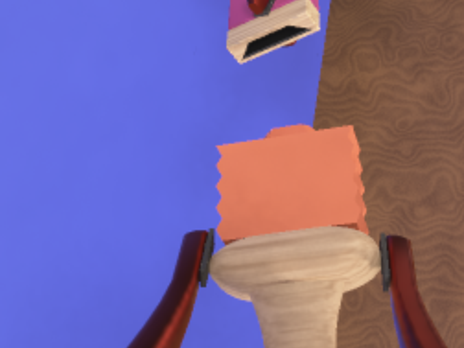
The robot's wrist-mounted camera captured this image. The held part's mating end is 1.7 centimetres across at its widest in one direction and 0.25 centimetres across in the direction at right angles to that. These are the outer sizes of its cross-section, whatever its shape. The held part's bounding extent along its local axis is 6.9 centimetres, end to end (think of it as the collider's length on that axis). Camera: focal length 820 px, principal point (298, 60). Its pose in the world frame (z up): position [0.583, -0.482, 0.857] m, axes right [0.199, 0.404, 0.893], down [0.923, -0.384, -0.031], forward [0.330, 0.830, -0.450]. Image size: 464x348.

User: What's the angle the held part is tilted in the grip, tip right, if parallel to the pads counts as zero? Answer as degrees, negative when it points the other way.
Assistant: -5
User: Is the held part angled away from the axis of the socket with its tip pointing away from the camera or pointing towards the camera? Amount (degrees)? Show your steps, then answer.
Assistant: If it were straight, the held part would be seen about 48° from end-on
It's seen about 60° from end-on
Its tail end leans 60 - 48 = 12° away from the camera, so its tip points towards the camera
Answer: 12° towards
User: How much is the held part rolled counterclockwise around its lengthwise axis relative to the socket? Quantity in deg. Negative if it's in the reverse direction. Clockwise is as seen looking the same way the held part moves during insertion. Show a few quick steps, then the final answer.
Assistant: Across its tip, its midline runs from (268, 130) to (308, 124)
Matched to the socket, that would run from (270, 133) to (306, 121)
So it's rolled about 17° clockwise
Answer: -17
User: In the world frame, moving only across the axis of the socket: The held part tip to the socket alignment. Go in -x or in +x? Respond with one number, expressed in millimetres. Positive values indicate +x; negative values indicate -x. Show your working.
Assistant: Move right ≈ -4.2 mm, along [0.22, 0.42, 0.88]
Move away from the camera ≈ -7.4 mm, along [0.89, 0.28, -0.35]
x: -4.2 × 0.22 + -7.4 × 0.89 = -7.5 mm
Answer: -7.5
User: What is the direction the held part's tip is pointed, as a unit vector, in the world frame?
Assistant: [-0.58, 0.77, -0.28]
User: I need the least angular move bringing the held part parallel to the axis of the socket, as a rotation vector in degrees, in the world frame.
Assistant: [0, -4, -12]
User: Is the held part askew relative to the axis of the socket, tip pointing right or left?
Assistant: left
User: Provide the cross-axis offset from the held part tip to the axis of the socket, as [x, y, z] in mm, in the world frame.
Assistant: [-7.6, -3.8, -1.1]
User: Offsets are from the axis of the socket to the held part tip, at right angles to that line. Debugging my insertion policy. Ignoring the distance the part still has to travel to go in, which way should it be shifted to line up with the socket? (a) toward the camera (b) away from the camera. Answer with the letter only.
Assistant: a
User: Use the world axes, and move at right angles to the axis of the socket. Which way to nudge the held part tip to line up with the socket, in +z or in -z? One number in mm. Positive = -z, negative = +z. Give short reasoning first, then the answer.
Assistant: Move right ≈ -4.2 mm, along [0.22, 0.42, 0.88]
Move away from the camera ≈ -7.4 mm, along [0.89, 0.28, -0.35]
z: -4.2 × 0.88 + -7.4 × -0.35 = -1.1 mm
Answer: 1.1
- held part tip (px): (288, 127)
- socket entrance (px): (272, 39)
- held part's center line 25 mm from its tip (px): (293, 221)
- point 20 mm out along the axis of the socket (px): (271, 93)
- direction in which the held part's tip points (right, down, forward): [-0.05, -0.82, 0.57]
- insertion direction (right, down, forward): [-0.01, -0.68, 0.73]
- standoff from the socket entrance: 24.5 mm
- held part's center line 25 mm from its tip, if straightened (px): (288, 209)
